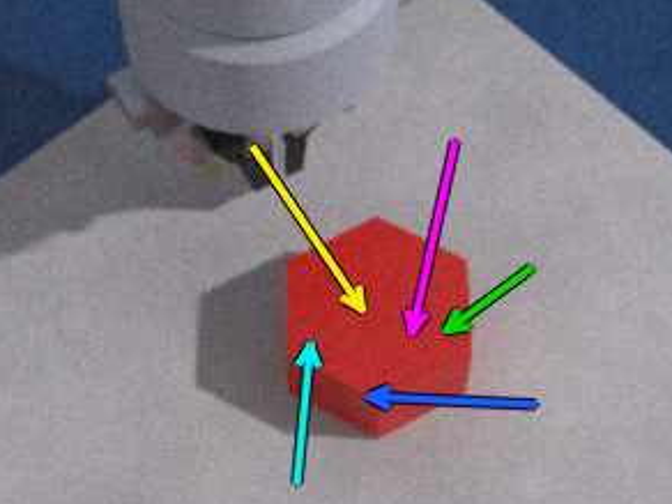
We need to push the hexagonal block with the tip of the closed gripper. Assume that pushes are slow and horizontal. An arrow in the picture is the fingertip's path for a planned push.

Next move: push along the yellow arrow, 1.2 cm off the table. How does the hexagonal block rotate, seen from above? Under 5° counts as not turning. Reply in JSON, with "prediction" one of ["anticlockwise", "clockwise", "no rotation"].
{"prediction": "no rotation"}
